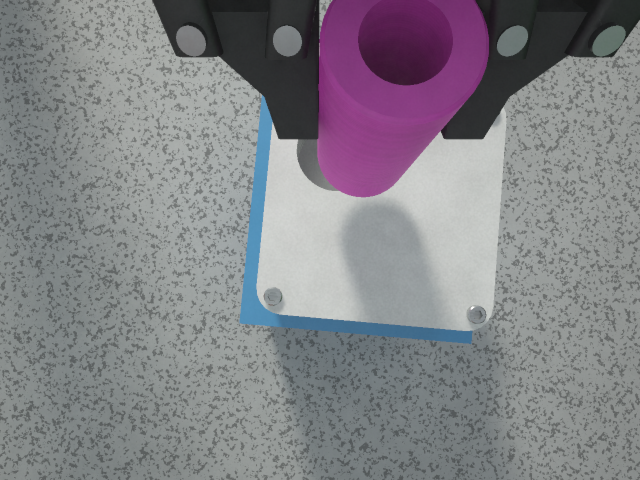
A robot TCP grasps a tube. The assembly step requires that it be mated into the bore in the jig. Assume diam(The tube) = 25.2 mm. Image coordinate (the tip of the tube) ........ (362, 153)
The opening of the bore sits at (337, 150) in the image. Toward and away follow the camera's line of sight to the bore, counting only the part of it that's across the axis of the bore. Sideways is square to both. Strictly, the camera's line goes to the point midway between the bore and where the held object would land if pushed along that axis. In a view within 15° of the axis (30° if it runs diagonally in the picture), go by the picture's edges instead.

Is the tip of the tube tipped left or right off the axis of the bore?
Right

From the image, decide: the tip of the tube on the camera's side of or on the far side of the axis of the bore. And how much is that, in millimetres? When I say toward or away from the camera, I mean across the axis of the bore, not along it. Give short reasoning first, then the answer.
Tip at (362, 153), bore at (337, 150)
Gap along the axis ≈ 14.8 mm
Pushed straight in, it lands at (355, 166)
Its miss has a component of 8.1 px towards the camera
Scale that way ≈ 3.11 px/mm
Offset = 8.1 / 3.11 = 2.6 mm
Answer: Camera's side, 2.6 mm

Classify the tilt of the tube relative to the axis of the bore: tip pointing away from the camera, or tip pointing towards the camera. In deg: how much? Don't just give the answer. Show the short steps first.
Tip at (362, 153)
50 mm back along its center line: (402, 46)
If it were straight, that would be at (410, 57)
The difference has a component of 8.0 px away from the camera
At about 6.47 px/mm, that's 8.0 / 6.47 = 1.2 mm
Its back end leans asin(1.2 / 50) = 1° that way, so its tip points towards the camera
Answer: Towards, 1°
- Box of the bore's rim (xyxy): [296, 110, 378, 191]
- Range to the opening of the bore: 12.7 cm
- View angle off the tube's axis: 19°
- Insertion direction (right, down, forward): [-0.02, 0.04, 1.00]
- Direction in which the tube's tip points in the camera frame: [0.00, 0.08, 1.00]
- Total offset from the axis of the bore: 7.6 mm
